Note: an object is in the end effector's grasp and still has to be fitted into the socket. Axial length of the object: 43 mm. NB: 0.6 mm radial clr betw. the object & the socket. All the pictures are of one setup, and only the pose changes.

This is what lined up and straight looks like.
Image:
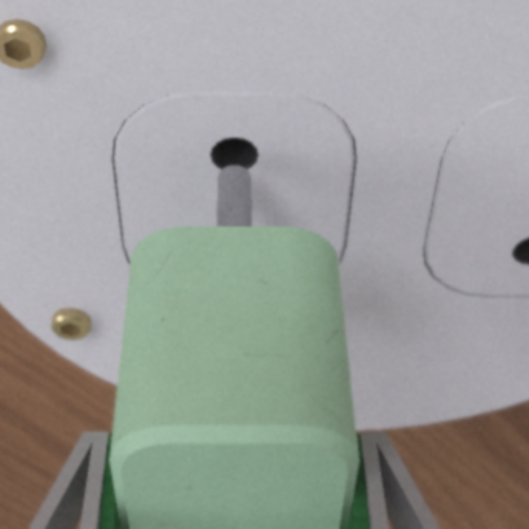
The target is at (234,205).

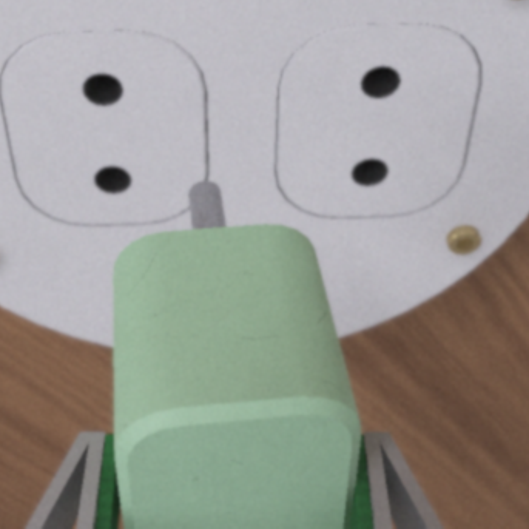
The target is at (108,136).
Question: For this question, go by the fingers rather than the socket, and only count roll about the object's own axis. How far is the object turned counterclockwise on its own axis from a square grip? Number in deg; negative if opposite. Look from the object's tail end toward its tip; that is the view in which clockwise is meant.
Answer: 0.3
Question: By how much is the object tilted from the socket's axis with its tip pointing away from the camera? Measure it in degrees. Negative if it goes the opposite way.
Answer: 3.9
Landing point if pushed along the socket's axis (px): (202,117)
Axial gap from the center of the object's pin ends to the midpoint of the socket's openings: 29 mm

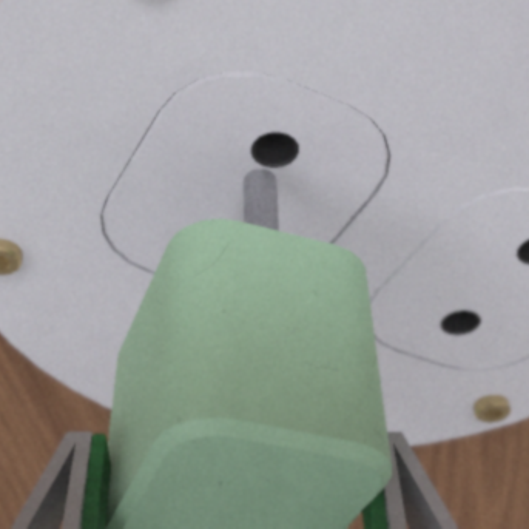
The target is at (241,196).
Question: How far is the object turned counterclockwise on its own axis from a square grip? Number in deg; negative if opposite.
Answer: -19.5
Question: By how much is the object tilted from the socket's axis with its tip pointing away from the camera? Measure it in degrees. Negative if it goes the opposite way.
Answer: -0.1
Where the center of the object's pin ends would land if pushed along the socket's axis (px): (235,210)
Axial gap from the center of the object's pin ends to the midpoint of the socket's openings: 3 mm

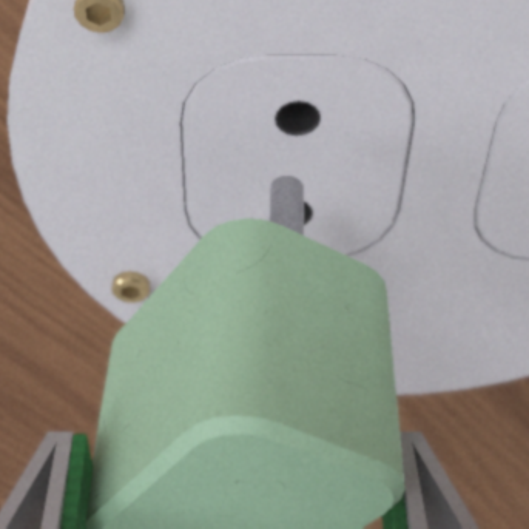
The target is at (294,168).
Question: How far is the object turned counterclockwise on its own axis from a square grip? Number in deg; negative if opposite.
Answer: -31.3
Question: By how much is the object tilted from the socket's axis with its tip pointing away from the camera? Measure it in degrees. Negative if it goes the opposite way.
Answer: 0.4
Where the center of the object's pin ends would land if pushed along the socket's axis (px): (247,169)
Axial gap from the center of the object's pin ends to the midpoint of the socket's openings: 11 mm

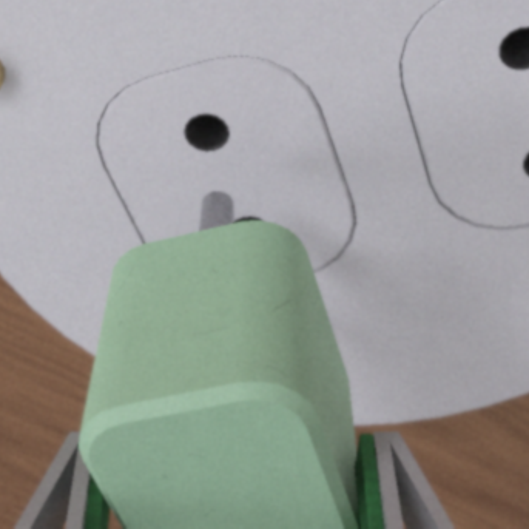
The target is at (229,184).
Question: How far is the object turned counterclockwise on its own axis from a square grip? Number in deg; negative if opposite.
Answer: 16.7
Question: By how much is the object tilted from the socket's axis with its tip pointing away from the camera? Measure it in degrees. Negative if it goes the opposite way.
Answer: 2.1
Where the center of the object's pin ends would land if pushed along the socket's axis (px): (240,212)
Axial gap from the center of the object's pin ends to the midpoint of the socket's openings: 9 mm

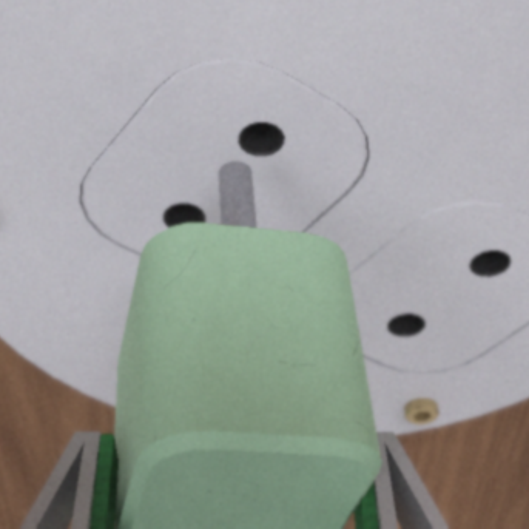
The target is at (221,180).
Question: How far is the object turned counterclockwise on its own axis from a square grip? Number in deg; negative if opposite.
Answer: -11.7
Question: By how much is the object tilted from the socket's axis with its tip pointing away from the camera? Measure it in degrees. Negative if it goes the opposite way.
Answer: -2.4
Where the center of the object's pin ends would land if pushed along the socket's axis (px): (221,180)
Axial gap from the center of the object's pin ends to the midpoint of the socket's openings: 7 mm

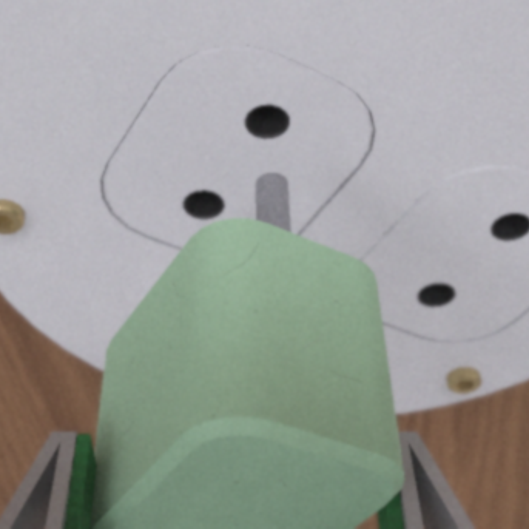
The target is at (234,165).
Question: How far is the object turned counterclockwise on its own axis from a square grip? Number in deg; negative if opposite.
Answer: -29.2
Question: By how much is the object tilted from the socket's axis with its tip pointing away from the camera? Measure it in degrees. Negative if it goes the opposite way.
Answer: 0.0
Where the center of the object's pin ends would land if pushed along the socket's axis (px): (236,165)
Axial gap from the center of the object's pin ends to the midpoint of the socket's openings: 12 mm

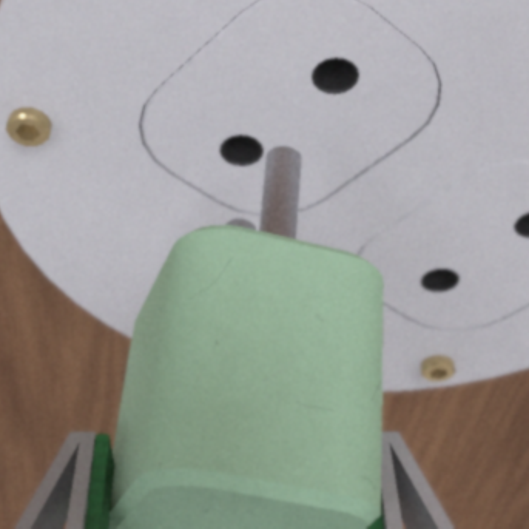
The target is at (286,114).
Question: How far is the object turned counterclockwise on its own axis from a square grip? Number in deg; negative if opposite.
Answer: -16.0
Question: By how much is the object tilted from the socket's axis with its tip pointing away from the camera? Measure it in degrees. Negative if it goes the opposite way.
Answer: -11.4
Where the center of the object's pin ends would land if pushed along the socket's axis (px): (261,120)
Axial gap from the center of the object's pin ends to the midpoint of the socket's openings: 14 mm
